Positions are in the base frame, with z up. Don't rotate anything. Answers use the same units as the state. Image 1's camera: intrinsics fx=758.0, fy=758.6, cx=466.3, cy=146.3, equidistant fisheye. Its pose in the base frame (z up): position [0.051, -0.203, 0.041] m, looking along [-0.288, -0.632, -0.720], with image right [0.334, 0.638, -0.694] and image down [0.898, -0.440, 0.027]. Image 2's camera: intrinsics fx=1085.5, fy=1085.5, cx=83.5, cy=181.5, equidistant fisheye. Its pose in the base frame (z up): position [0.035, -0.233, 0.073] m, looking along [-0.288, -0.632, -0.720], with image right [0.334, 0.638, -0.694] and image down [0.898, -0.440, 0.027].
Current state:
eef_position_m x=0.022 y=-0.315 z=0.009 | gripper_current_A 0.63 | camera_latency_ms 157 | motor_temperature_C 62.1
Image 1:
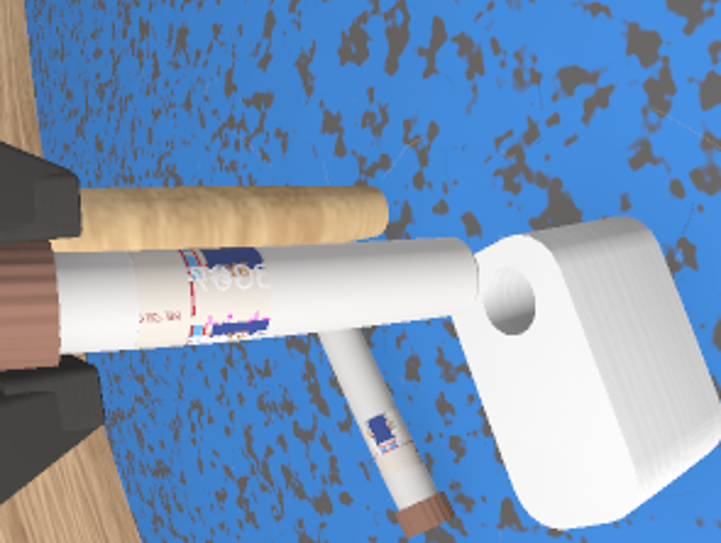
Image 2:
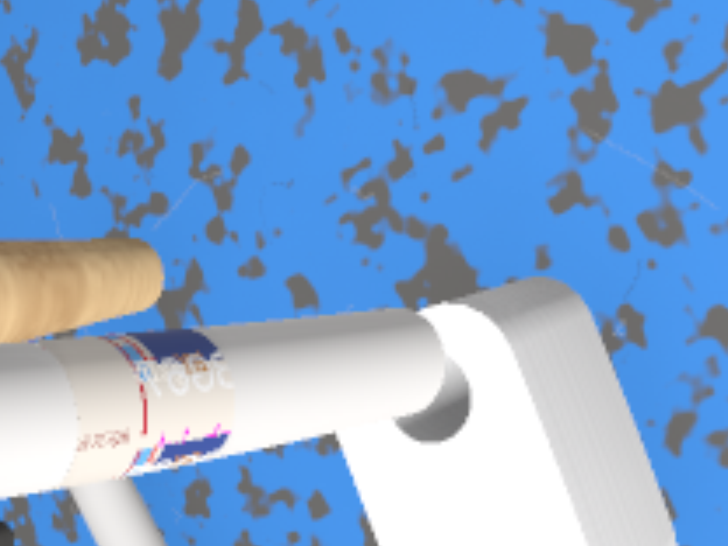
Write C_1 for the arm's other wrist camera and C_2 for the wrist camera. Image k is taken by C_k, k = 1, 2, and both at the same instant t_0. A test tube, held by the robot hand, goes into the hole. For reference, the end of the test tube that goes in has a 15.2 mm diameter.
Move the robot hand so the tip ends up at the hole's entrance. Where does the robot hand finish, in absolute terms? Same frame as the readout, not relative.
x=0.028 y=-0.327 z=-0.015
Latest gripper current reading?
0.63 A
